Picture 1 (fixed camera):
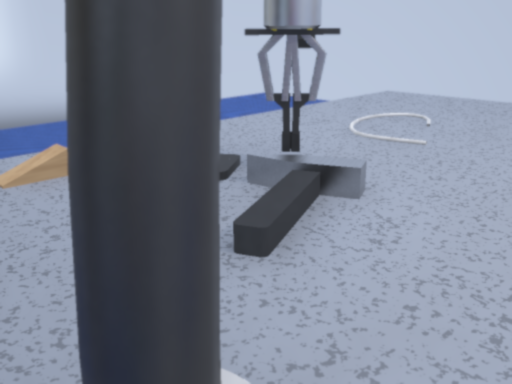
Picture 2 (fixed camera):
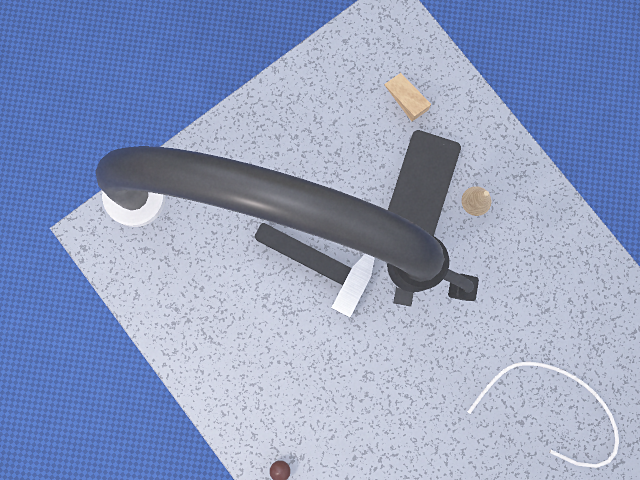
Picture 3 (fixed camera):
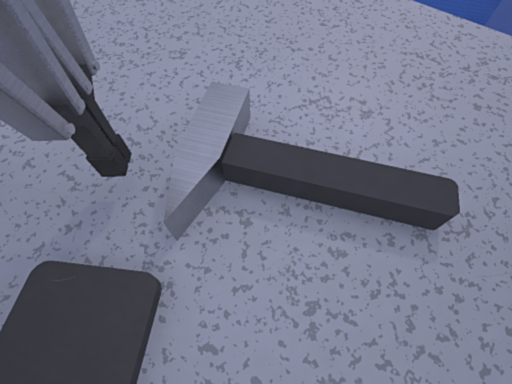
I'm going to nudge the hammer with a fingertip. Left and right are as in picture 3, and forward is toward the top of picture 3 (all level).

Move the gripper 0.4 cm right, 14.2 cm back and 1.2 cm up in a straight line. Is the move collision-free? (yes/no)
yes
